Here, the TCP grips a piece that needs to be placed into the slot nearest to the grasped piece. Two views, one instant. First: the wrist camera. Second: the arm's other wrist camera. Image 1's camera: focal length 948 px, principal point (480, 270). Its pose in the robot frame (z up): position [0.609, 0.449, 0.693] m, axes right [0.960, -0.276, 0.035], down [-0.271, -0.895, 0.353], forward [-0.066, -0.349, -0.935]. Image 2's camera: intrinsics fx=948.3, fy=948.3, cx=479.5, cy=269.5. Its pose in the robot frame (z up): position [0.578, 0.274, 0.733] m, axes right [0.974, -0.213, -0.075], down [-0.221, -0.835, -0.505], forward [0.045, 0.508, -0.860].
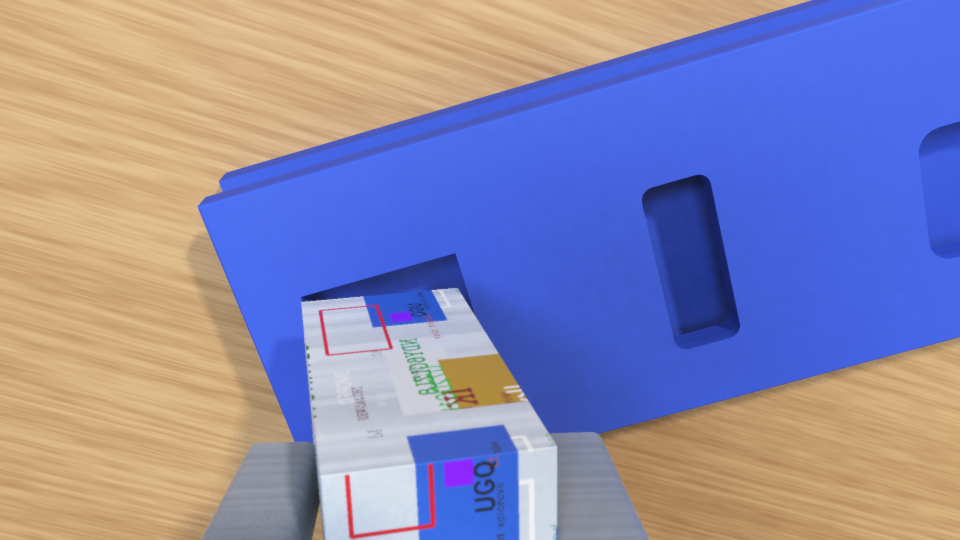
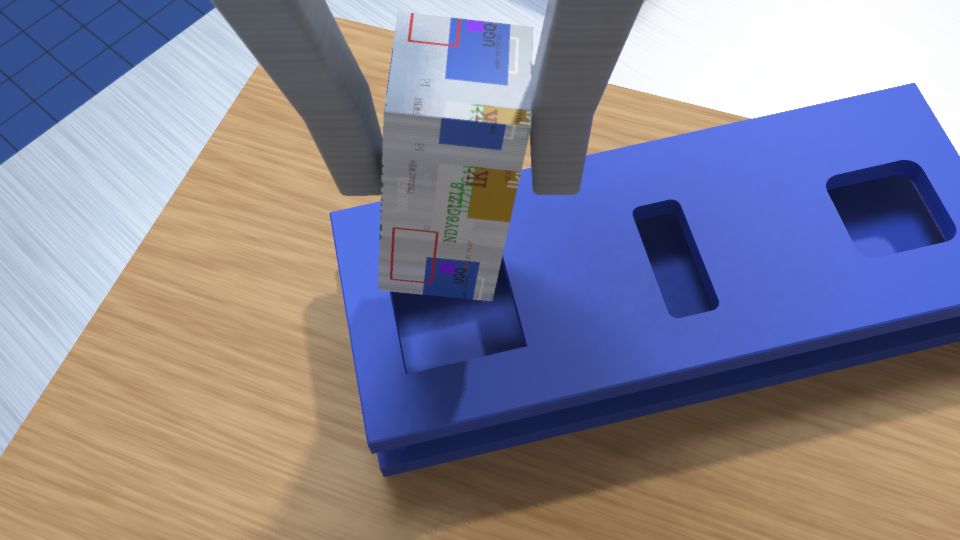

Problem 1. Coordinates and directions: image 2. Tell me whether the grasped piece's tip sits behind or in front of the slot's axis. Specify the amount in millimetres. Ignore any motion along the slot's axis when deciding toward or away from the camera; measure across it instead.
5.1 mm behind

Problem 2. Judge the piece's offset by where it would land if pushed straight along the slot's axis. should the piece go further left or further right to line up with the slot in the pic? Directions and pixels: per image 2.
further right

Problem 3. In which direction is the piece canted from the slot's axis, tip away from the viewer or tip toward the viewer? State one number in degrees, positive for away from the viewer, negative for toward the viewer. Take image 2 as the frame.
-1

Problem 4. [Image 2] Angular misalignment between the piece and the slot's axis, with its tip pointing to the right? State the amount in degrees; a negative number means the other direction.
-11

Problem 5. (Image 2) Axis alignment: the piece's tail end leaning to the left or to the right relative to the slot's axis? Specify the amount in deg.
11° right

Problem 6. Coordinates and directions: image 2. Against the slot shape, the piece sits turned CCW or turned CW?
CW
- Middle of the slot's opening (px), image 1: (402, 345)
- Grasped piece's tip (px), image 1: (384, 367)
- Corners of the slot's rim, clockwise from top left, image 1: (300, 297), (455, 253), (499, 392), (352, 432)
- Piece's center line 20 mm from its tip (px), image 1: (401, 420)
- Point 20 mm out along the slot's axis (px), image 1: (397, 398)
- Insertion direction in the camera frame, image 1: [-0.04, -0.35, 0.93]
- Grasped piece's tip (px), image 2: (439, 249)
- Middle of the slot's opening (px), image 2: (454, 306)
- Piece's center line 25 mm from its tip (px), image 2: (448, 178)
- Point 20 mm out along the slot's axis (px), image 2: (445, 263)
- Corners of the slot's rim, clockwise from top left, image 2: (385, 269), (499, 243), (527, 346), (405, 374)
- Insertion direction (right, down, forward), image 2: [0.07, 0.50, 0.86]
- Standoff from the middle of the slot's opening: 18.1 mm
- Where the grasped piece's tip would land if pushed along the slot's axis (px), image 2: (447, 289)
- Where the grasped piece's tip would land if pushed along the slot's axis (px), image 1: (390, 321)
